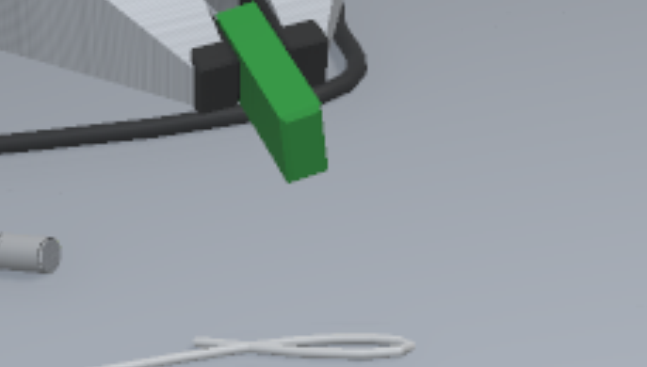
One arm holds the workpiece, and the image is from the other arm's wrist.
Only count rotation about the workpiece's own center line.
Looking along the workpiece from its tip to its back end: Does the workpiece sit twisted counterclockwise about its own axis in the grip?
yes

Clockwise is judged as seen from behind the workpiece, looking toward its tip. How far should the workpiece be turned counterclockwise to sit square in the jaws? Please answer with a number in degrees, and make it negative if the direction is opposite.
7.1

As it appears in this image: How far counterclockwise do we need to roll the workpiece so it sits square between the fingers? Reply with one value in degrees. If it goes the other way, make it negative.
-7.1
